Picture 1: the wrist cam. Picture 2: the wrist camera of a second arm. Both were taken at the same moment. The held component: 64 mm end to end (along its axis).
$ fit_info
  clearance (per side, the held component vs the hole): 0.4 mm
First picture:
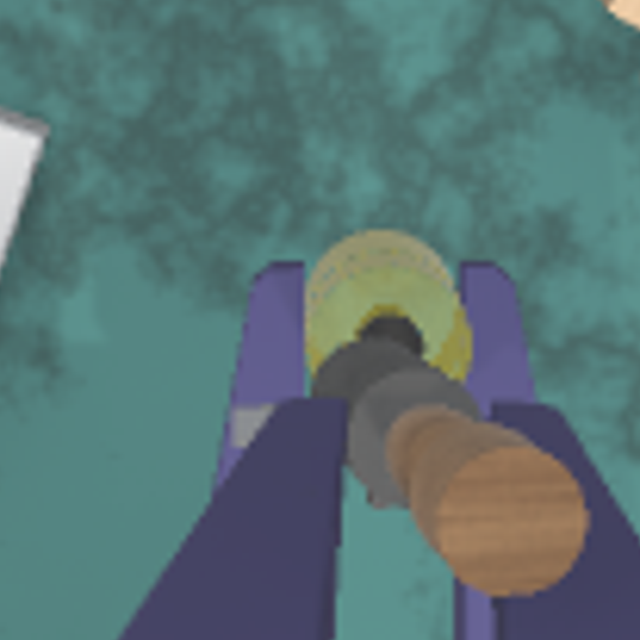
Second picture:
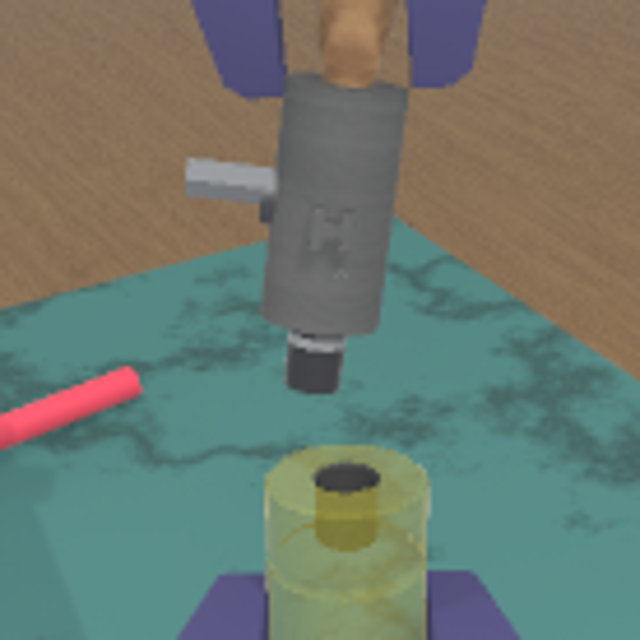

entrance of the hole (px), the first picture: (389, 348)
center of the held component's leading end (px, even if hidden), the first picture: (359, 389)
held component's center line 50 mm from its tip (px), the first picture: (468, 484)
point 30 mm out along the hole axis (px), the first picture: (405, 422)
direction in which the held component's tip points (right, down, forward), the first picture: [-0.16, -0.06, 0.99]
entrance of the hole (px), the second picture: (346, 477)
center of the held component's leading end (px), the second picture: (311, 385)
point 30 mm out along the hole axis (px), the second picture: (344, 192)
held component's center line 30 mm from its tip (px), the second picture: (348, 78)
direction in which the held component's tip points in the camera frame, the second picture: [-0.13, 0.94, 0.32]
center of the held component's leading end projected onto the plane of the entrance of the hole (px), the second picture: (313, 484)
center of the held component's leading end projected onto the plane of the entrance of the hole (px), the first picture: (356, 364)
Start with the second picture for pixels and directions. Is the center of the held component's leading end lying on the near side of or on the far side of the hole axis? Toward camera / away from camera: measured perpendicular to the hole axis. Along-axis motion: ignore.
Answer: near side
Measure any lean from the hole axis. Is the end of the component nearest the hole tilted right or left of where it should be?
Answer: left
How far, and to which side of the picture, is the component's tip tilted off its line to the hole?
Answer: 7.3° to the left
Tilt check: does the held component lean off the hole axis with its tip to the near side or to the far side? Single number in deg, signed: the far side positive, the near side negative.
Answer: -5.4
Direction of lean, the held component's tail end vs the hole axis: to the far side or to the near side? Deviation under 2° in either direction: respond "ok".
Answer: far side
